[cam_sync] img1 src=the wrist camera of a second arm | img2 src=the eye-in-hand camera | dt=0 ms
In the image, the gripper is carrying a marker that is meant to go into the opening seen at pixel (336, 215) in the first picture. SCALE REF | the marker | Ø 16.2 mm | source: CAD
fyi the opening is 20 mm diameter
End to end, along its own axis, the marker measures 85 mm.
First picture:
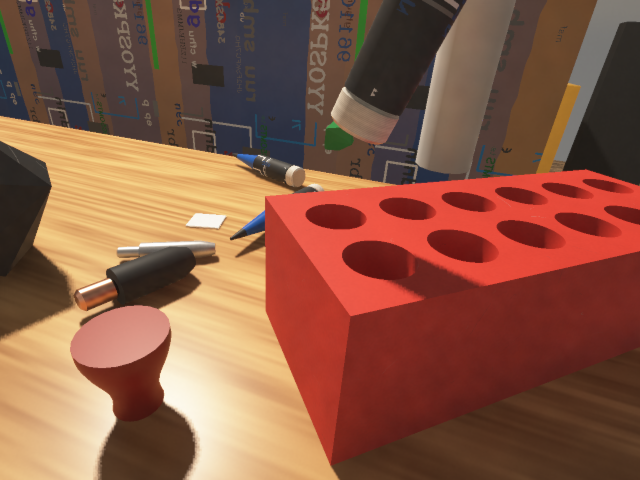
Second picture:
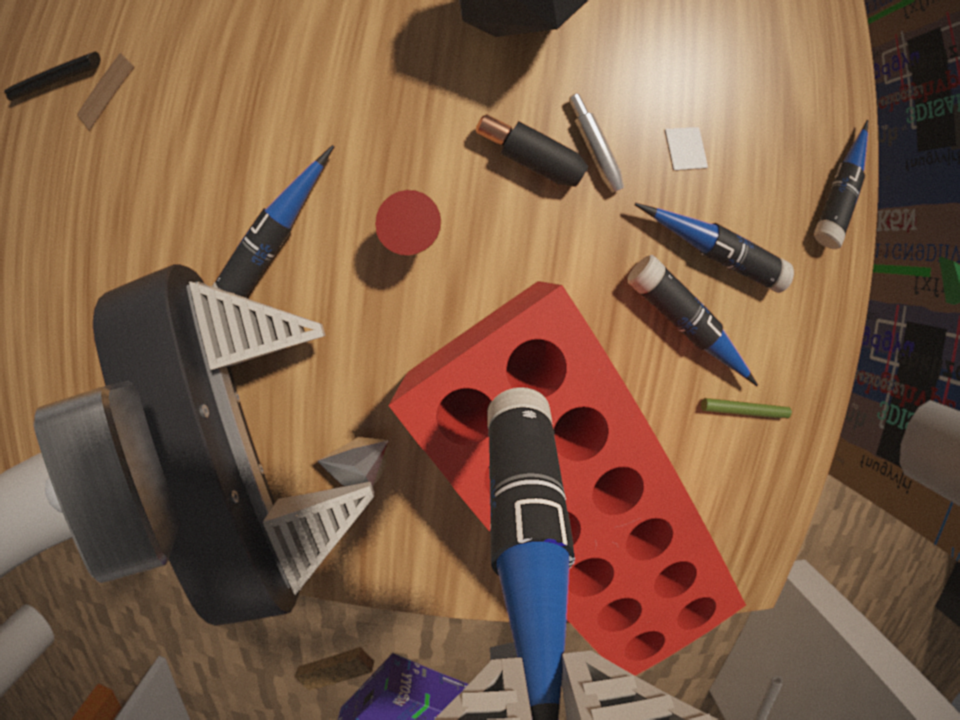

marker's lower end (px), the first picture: [357, 130]
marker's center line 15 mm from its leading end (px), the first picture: [386, 73]
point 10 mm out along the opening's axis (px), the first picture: [338, 186]
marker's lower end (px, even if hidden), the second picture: [518, 410]
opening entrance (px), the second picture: [536, 369]
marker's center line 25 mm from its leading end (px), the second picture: [525, 480]
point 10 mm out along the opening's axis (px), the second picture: [541, 376]
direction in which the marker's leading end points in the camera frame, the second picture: [0.00, -0.54, 0.84]
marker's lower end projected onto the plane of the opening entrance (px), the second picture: [508, 383]
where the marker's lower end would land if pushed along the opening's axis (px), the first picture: [346, 230]
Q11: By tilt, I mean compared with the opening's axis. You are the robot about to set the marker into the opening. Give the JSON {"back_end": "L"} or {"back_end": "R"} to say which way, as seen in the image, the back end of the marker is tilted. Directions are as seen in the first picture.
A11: {"back_end": "R"}
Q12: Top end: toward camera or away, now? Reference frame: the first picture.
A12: toward
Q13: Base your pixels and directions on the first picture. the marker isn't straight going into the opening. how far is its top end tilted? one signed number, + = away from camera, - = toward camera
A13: -4.6°
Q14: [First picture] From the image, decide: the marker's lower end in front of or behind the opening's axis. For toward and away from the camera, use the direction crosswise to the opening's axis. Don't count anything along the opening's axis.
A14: in front
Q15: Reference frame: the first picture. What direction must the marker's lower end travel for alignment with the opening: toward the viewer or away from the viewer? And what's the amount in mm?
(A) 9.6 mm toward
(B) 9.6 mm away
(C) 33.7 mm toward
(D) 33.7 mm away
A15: B
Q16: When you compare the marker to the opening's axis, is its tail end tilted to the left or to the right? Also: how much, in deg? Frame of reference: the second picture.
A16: left, 1.6°
